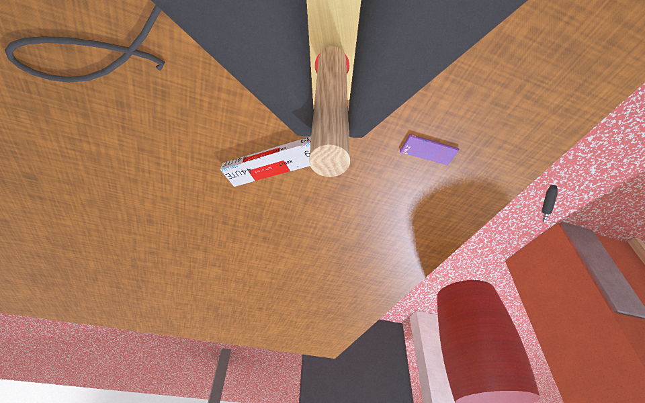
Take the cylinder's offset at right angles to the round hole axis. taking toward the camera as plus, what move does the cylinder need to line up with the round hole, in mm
-2.9 mm
